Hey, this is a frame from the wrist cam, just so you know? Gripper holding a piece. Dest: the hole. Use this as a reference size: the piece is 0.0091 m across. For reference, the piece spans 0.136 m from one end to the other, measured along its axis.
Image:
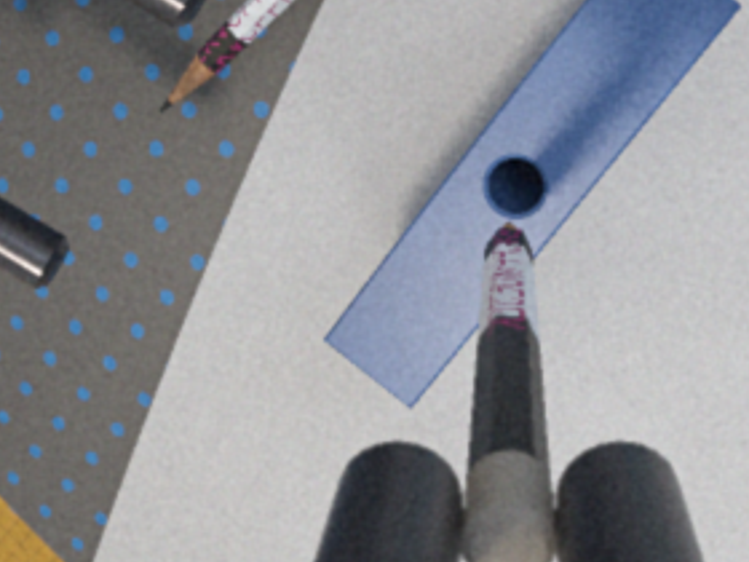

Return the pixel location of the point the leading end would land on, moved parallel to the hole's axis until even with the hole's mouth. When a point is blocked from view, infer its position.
(513, 216)

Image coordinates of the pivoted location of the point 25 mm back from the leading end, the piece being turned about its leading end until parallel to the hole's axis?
(489, 251)

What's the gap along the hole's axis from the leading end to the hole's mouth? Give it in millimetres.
Hard to tell from nearly end-on: probably 0 to 22 mm. A look from the side would help.

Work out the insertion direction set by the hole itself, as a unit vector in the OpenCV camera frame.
[0.15, -0.27, 0.95]

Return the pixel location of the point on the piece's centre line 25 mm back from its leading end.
(508, 253)

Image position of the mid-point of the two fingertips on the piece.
(508, 503)

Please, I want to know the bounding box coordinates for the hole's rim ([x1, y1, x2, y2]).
[486, 158, 543, 214]

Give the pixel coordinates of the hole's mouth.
(515, 186)

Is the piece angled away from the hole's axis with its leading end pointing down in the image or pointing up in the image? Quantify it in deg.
1° up

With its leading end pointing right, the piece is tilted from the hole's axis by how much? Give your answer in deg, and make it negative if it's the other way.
-8

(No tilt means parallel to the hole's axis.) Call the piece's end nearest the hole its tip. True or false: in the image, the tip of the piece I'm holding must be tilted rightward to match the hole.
True

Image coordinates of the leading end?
(508, 223)

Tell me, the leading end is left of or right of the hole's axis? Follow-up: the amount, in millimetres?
0 mm

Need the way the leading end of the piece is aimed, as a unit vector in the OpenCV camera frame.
[0.00, -0.28, 0.96]

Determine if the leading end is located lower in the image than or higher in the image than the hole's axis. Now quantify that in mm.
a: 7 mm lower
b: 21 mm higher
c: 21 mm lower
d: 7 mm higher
a
